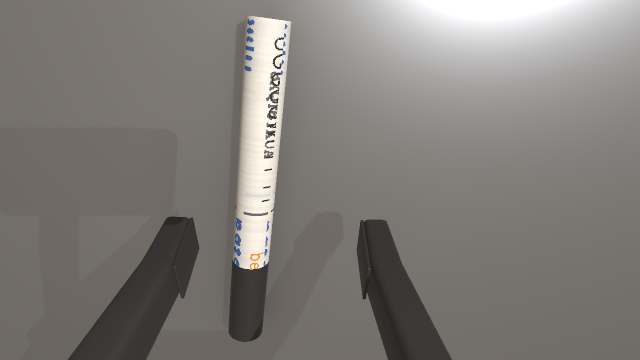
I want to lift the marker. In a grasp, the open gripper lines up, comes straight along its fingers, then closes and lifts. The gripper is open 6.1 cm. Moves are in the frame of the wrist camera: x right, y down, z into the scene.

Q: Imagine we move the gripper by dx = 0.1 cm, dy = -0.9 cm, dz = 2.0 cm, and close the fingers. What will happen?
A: It's held firmly, and lifts cleanly.

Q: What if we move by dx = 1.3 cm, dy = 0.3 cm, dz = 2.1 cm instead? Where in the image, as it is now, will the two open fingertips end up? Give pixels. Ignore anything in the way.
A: (243, 234) and (384, 236)
